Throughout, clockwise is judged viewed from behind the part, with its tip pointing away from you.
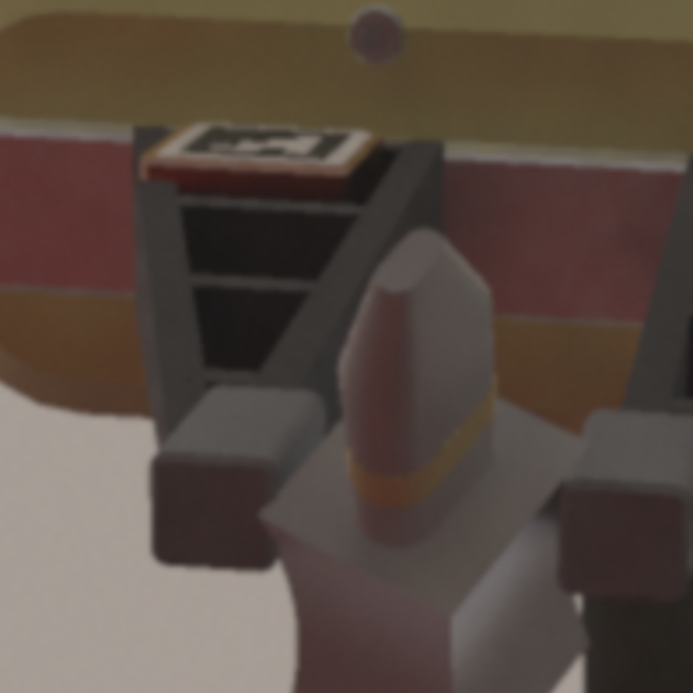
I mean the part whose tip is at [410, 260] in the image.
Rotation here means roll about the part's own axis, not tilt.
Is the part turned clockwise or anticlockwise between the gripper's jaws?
Anticlockwise
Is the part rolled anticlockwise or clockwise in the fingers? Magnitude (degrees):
26 deg anticlockwise
